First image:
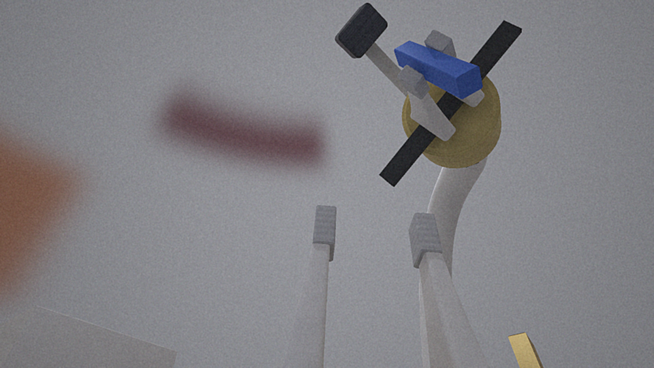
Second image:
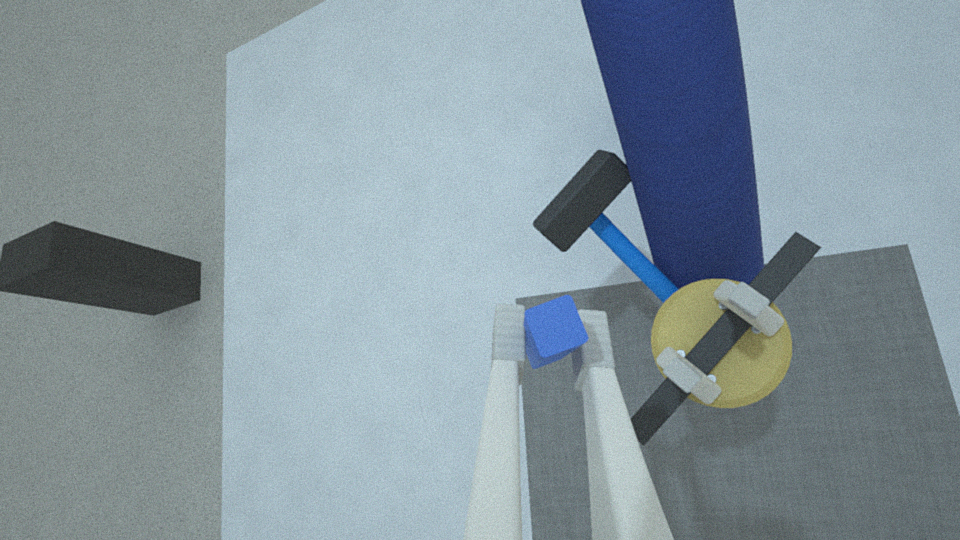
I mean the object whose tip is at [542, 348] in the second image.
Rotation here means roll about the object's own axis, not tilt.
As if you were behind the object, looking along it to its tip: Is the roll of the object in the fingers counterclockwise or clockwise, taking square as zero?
Counterclockwise

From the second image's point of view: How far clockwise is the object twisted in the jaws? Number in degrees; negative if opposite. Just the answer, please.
-24

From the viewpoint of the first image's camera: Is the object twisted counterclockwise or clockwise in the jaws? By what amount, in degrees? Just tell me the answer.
Clockwise, 24°
